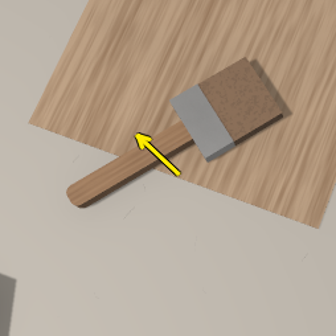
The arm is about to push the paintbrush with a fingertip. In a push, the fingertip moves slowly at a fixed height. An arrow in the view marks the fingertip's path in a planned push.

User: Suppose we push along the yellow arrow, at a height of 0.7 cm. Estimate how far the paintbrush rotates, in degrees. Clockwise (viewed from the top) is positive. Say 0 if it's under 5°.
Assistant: 21
